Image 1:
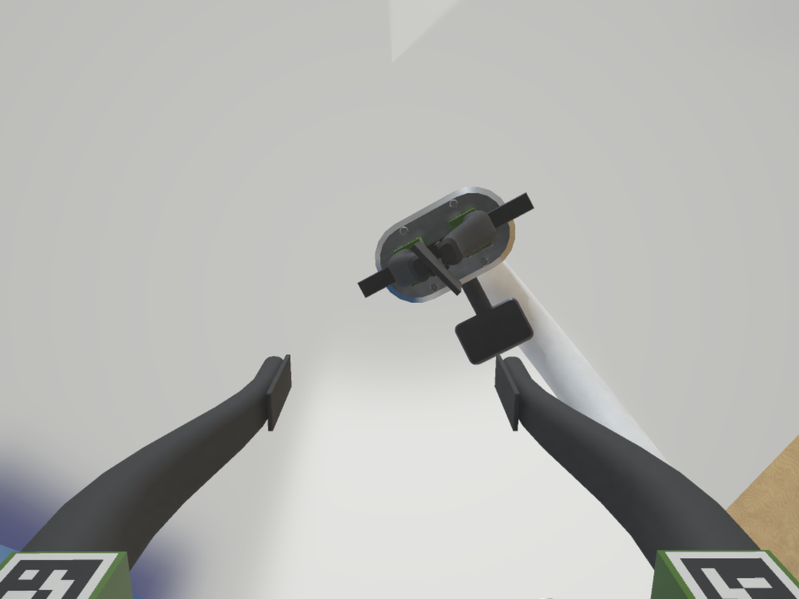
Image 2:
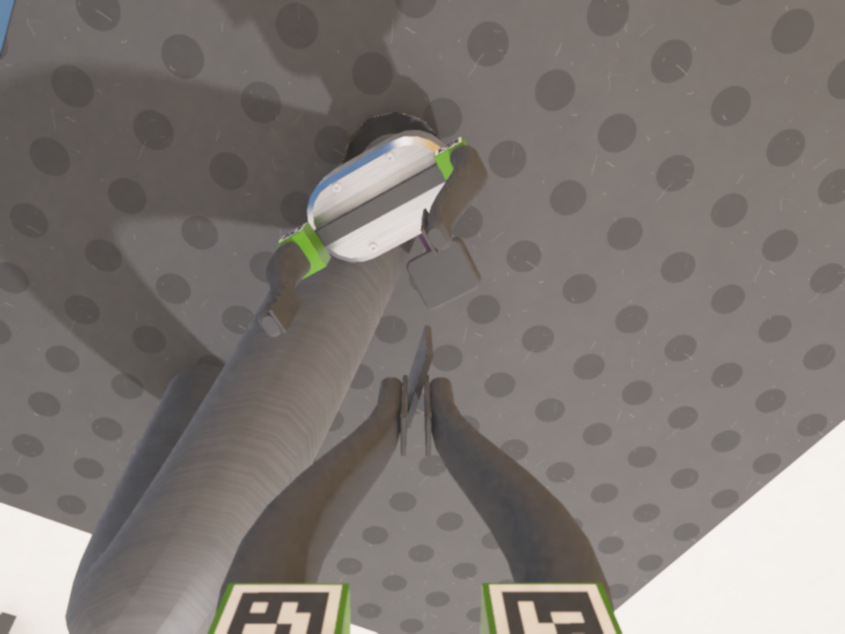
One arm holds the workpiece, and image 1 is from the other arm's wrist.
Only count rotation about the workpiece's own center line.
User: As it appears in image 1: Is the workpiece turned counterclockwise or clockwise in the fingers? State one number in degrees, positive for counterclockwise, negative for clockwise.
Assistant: 17

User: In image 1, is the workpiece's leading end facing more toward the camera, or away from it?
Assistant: toward

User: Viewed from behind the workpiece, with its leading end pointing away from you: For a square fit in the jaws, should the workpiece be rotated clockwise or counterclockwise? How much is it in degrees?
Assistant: counterclockwise, 17°

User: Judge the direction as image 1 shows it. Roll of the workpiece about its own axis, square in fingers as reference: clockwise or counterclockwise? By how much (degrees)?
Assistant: counterclockwise, 17°

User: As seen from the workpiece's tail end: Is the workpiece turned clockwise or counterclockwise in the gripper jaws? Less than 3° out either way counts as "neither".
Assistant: clockwise
